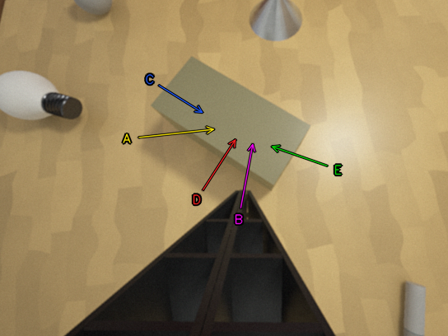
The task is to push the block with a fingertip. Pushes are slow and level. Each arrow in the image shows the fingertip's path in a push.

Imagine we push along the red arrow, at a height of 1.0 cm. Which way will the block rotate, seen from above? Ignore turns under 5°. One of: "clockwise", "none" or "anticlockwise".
none
